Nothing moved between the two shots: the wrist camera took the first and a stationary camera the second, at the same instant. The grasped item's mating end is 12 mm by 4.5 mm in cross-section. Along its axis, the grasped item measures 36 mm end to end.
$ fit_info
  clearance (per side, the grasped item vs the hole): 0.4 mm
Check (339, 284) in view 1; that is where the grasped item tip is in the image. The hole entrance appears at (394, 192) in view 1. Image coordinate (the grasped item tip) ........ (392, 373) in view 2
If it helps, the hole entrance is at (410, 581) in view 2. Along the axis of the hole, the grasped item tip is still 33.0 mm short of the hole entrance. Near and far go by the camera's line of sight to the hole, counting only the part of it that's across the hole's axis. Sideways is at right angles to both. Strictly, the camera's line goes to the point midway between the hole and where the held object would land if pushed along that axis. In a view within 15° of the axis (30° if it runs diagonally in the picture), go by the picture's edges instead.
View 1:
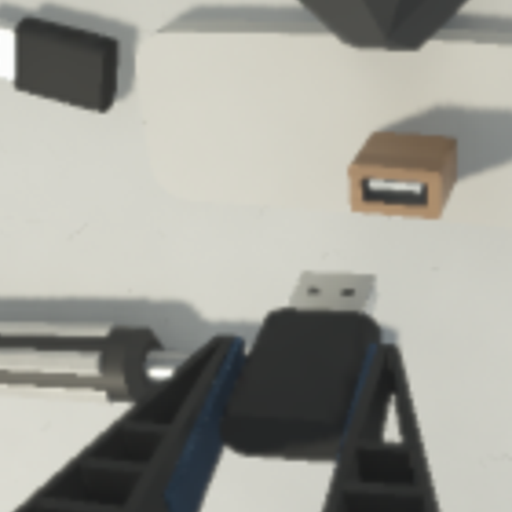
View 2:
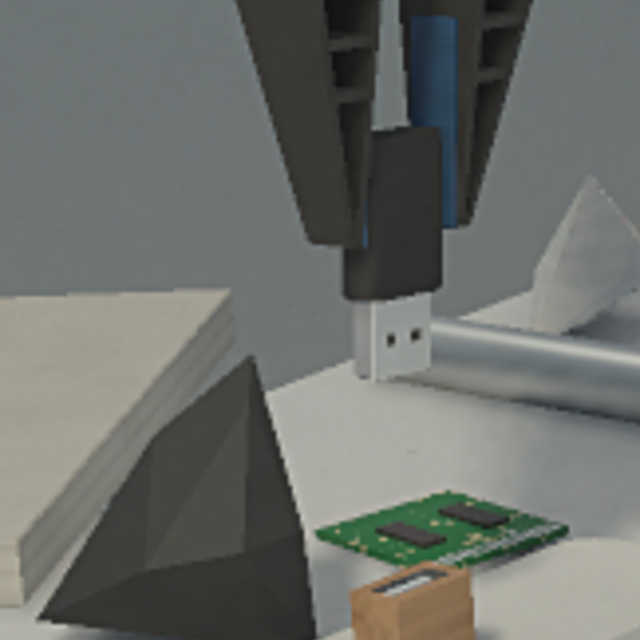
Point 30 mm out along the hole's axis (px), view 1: (345, 279)
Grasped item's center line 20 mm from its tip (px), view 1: (310, 362)
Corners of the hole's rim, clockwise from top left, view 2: (369, 590), (426, 567), (451, 573), (394, 596)
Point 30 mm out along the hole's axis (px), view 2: (398, 393)
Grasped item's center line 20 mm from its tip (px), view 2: (392, 240)
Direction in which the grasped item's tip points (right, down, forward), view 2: [0.04, 0.95, 0.31]
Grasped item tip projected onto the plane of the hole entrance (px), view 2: (406, 580)
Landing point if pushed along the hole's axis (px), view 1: (394, 187)
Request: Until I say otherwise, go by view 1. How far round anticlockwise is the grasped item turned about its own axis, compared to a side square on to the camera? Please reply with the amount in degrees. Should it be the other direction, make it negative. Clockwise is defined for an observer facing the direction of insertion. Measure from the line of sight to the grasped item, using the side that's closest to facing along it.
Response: 22
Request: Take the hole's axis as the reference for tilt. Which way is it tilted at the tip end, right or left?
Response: left
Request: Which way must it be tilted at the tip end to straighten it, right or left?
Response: right
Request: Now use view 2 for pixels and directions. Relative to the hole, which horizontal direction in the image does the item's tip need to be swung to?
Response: Right
